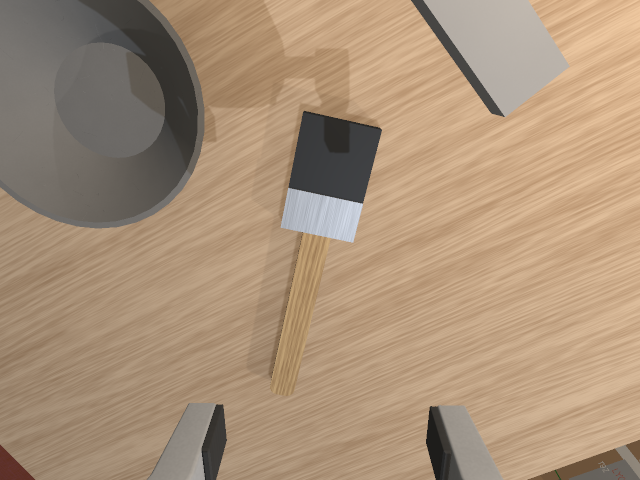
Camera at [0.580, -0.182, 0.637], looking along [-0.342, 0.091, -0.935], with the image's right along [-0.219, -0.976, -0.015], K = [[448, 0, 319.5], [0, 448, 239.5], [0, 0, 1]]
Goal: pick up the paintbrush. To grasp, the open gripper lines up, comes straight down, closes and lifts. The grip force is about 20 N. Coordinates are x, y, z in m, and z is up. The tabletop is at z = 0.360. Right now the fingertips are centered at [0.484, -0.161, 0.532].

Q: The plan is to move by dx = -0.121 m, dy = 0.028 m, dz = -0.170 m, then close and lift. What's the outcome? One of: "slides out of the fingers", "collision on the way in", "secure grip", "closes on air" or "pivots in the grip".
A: collision on the way in
